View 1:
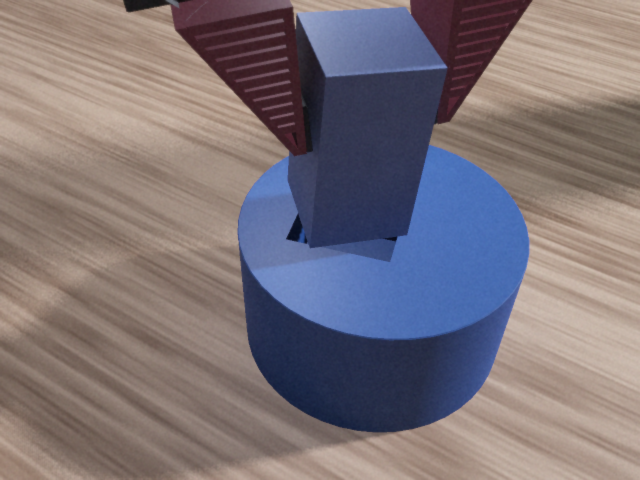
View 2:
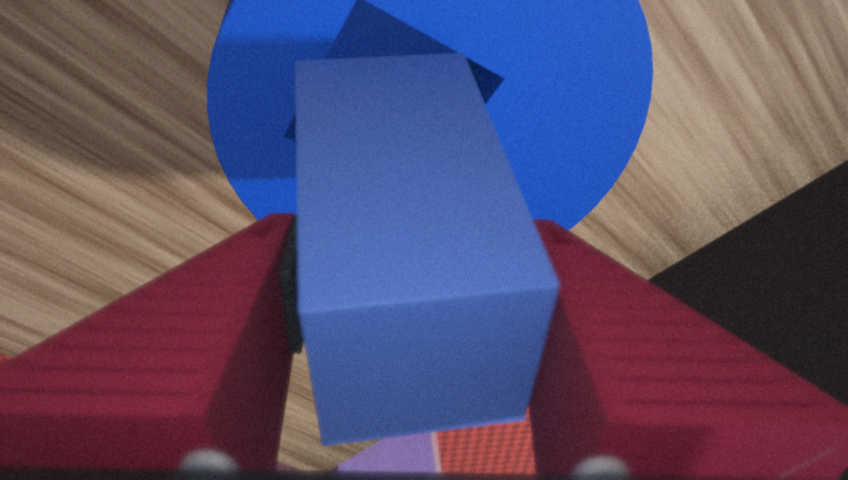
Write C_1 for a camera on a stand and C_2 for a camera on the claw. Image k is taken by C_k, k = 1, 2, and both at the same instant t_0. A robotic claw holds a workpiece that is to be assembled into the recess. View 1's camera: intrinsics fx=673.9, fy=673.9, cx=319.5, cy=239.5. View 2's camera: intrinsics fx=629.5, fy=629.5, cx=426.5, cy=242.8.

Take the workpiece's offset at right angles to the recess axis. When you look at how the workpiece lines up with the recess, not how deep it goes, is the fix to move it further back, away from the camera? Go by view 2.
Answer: No
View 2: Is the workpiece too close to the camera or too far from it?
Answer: Too far
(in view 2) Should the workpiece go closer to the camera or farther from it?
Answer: Closer
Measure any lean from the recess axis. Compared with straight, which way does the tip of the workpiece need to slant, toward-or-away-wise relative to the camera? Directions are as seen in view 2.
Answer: Away from the camera
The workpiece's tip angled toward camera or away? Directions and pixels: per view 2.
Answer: toward
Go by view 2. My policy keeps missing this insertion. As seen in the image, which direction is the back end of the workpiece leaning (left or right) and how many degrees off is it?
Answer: Right, 3 degrees
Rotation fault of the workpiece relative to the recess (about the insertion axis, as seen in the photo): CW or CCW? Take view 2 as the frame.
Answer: CCW
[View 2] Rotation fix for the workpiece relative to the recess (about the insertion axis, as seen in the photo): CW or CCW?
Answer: CW
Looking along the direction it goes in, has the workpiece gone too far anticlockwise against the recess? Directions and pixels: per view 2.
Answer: Yes
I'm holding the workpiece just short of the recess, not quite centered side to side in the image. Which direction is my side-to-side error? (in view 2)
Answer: Leftward.
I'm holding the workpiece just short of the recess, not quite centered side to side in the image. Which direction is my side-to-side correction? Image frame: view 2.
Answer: Rightward.
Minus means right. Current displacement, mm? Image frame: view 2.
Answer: 2.5 mm
